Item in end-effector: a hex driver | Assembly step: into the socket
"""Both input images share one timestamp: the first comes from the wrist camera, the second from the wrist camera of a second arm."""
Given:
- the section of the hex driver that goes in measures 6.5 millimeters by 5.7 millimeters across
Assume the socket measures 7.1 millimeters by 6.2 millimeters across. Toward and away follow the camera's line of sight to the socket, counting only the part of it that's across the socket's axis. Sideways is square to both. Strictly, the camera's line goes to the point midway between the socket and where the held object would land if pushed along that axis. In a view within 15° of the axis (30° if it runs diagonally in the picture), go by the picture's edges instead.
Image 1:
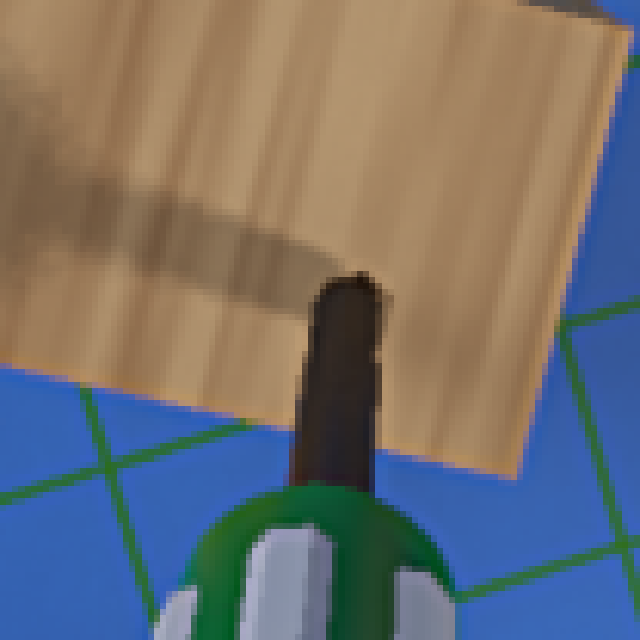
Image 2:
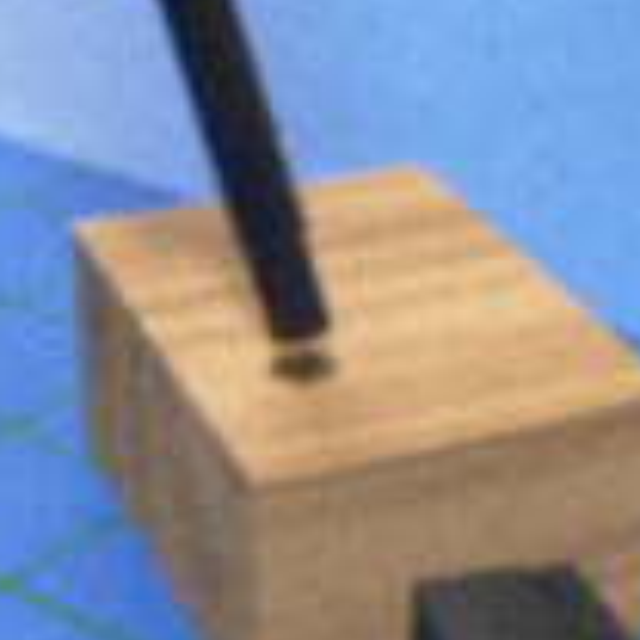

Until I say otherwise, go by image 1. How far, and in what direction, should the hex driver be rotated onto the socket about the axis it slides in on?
15 degrees clockwise
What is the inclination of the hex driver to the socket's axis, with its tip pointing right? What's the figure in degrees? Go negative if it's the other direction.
13
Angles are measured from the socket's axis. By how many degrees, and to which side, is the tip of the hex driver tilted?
13° to the right
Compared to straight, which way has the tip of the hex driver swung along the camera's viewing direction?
Toward the camera
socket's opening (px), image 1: (353, 310)
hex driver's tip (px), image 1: (346, 315)
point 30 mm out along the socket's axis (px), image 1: (400, 418)
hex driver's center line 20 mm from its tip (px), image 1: (335, 438)
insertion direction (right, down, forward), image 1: [-0.09, -0.08, 0.99]
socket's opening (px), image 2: (303, 368)
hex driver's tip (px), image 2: (302, 331)
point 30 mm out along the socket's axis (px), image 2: (300, 58)
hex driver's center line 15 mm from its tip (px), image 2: (256, 185)
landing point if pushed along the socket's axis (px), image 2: (302, 362)
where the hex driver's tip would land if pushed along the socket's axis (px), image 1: (342, 304)
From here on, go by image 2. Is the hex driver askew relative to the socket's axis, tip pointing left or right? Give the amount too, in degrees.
15° right
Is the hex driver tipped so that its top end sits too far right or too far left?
left
